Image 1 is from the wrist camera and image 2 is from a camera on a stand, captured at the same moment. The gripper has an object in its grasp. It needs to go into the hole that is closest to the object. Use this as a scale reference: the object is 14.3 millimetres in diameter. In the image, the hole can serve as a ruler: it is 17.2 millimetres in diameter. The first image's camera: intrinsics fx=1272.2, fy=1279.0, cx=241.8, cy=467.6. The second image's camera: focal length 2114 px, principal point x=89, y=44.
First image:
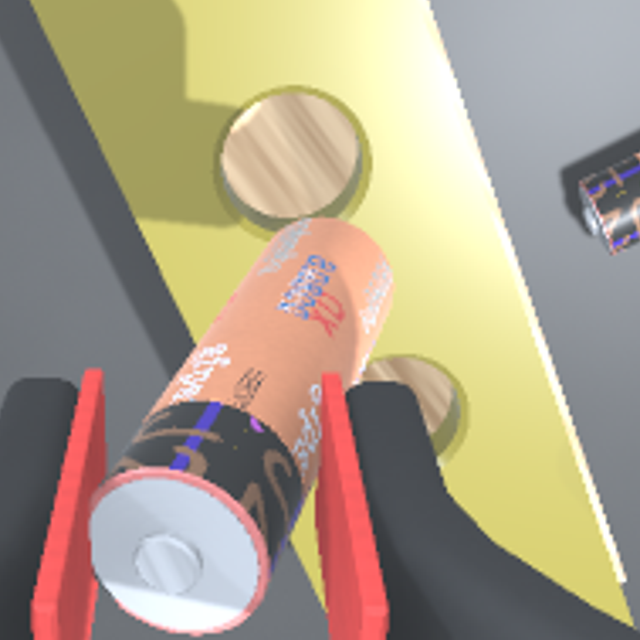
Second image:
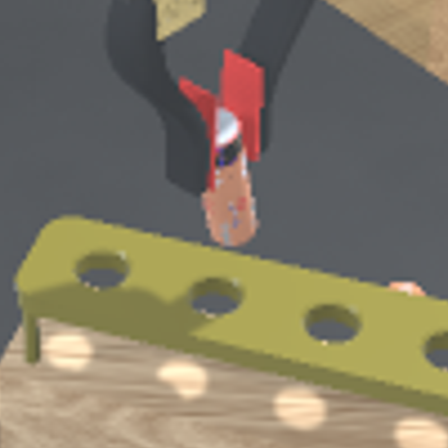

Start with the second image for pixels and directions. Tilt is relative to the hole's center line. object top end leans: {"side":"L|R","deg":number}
{"side":"L","deg":7.6}
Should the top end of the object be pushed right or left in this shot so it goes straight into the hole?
Right.
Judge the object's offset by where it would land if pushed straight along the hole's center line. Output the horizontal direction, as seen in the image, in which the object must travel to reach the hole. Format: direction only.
left
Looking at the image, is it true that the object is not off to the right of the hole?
No
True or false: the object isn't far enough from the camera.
True
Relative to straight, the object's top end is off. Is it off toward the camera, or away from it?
toward
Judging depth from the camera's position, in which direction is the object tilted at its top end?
Toward the camera's position
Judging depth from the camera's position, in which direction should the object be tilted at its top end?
Away from the camera's position
